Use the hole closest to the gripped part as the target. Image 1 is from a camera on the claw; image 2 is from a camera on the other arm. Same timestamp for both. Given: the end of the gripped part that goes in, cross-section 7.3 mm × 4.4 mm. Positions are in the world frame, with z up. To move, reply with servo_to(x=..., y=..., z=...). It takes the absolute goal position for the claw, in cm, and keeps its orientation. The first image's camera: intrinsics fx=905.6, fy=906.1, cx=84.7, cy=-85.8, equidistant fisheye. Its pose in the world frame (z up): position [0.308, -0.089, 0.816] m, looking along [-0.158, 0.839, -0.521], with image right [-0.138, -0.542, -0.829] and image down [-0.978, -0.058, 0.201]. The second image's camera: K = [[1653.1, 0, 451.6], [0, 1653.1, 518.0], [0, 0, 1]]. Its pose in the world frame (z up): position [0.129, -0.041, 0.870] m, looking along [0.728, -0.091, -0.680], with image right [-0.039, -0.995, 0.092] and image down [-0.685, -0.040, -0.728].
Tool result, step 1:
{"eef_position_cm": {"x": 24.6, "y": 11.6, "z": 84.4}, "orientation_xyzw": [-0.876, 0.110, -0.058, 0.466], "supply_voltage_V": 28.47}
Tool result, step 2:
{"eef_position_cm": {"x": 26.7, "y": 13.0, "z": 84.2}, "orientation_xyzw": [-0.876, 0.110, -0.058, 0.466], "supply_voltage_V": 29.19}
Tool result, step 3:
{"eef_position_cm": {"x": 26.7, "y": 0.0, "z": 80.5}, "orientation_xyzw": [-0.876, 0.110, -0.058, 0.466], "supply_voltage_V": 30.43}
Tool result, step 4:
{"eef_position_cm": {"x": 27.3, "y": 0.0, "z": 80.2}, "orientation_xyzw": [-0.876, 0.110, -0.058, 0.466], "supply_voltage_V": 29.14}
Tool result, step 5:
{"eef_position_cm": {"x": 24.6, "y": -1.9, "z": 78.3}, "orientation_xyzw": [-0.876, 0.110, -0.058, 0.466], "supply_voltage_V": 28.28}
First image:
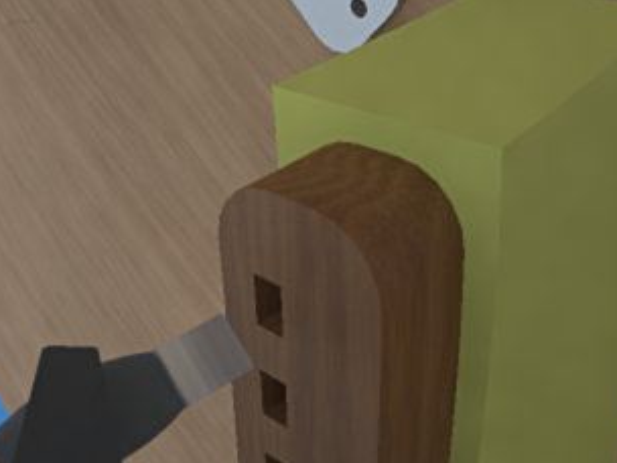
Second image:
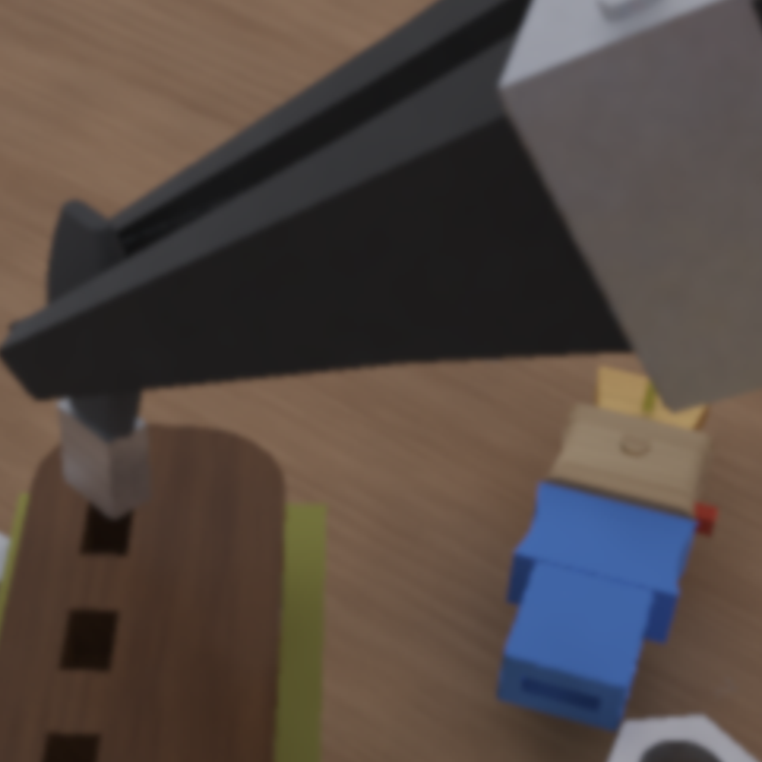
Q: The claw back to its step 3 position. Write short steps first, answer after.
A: Now at {"x": 24.6, "y": -1.9, "z": 78.3}
Move by {"x": 2.1, "y": 1.9, "z": 2.2}
x: 24.6 + 2.1 = 26.7
y: -1.9 + 1.9 = 0.0
z: 78.3 + 2.2 = 80.5
Answer: servo_to(x=26.7, y=0.0, z=80.5)

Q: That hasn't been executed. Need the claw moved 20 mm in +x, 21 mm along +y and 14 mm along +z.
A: servo_to(x=26.6, y=0.2, z=79.7)

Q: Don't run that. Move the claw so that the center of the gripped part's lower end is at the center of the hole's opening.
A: servo_to(x=24.8, y=-1.8, z=77.7)
